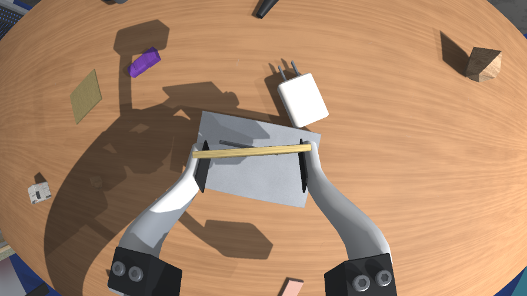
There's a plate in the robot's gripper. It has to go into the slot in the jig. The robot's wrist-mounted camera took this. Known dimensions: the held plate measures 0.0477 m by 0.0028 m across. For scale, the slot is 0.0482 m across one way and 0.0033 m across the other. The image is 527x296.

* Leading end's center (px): (254, 154)
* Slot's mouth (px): (248, 147)
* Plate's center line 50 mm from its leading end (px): (252, 151)
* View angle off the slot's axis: 7°
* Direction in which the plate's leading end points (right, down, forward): [-0.04, 0.06, 1.00]
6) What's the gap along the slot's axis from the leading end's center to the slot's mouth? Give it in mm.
Can't tell exactly when looking along the axis: about 15 to 32 mm. A side view would settle it.
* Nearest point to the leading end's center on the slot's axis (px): (245, 149)
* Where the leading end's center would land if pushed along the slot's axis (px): (256, 151)
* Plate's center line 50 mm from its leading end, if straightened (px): (245, 165)
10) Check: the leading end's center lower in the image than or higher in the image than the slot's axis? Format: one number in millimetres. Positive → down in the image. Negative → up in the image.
3.0
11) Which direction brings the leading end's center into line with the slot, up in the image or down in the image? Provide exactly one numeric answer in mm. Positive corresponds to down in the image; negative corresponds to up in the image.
-3.0
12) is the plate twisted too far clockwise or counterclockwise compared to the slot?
counterclockwise
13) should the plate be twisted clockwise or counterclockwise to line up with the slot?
clockwise
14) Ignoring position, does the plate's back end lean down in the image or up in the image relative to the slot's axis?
Up
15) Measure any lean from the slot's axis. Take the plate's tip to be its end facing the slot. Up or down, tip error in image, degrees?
Down 7°
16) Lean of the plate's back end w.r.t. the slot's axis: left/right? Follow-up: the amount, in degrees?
Right, 4°
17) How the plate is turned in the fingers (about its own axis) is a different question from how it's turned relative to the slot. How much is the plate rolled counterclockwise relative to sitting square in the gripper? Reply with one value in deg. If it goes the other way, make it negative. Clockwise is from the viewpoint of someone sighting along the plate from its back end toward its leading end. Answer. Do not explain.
3
